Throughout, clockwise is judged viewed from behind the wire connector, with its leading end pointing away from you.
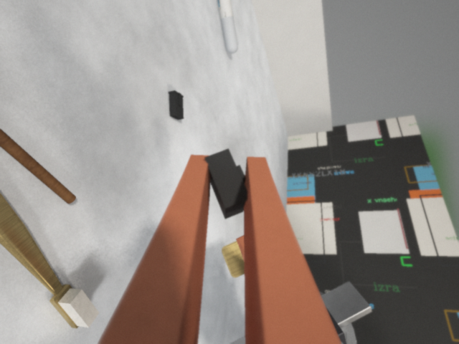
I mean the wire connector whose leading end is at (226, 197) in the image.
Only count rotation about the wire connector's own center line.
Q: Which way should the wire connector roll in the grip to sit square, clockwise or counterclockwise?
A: clockwise

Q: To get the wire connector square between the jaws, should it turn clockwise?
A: yes
